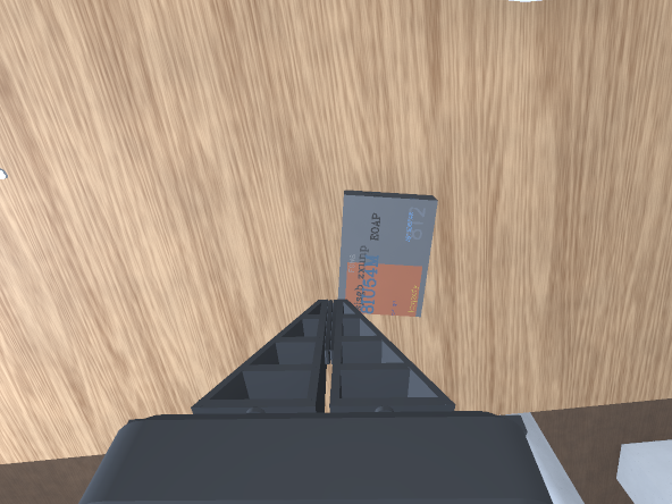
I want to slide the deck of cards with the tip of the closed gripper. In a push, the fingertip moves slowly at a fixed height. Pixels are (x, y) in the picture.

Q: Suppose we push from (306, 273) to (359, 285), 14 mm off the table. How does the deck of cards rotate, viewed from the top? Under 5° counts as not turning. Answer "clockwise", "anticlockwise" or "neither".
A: anticlockwise

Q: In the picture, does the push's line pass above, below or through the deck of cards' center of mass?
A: Below it

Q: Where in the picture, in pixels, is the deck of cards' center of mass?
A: (383, 255)
